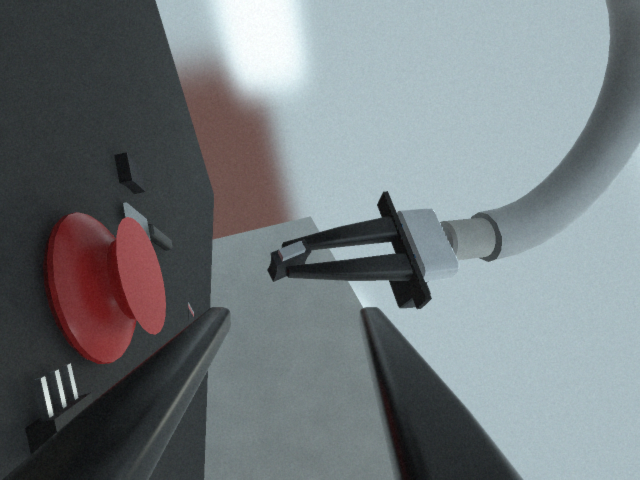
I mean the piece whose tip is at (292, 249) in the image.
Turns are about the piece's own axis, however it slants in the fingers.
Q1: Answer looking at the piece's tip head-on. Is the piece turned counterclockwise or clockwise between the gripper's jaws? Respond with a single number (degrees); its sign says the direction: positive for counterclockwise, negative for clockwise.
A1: 17
